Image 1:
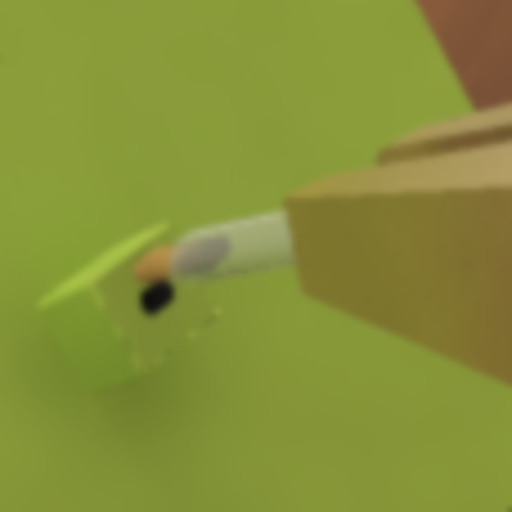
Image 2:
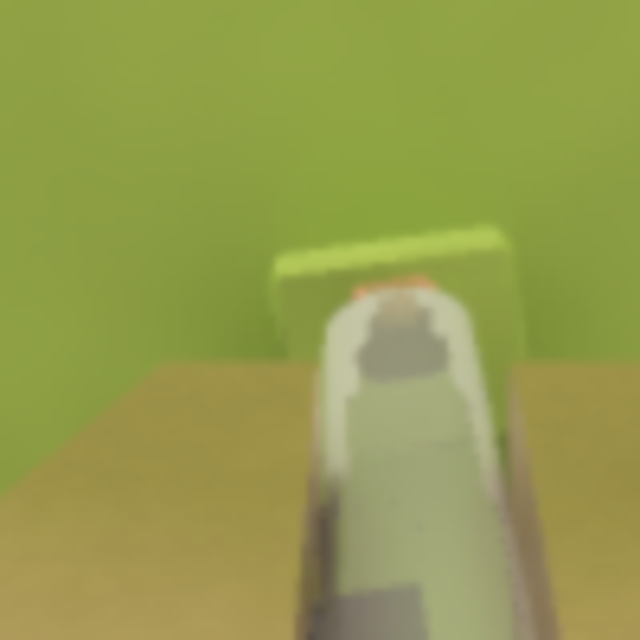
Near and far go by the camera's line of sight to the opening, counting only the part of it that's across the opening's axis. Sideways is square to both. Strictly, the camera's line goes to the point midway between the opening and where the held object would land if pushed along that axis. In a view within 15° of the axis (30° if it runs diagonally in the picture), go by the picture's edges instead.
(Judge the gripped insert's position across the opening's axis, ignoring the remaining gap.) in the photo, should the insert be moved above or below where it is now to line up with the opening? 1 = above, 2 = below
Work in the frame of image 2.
2
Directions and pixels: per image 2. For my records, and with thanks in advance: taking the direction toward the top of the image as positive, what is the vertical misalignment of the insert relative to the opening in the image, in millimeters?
+2.7 mm
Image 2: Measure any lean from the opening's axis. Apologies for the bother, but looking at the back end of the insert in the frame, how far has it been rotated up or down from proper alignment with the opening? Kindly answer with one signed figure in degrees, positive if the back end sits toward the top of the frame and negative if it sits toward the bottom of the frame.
-9°
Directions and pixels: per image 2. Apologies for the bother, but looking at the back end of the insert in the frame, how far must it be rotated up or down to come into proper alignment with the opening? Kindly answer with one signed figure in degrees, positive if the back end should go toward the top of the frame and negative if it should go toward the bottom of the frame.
+9°
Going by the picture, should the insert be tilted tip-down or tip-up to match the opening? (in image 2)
tip-down
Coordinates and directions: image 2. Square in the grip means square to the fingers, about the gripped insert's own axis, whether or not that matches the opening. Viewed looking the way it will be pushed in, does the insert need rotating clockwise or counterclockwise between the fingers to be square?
clockwise
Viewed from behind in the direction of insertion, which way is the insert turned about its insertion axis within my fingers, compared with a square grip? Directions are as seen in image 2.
Anticlockwise
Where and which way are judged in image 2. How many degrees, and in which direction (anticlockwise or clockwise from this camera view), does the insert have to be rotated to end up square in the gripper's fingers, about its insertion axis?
9°, clockwise
